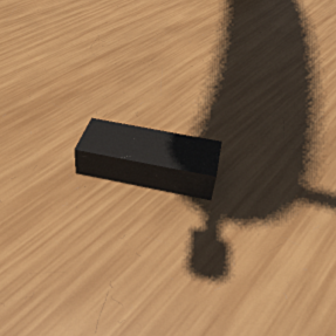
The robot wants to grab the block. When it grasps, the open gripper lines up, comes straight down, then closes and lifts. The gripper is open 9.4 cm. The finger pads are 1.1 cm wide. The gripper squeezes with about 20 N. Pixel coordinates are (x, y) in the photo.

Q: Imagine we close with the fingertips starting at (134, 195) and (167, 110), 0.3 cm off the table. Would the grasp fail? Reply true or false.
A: false
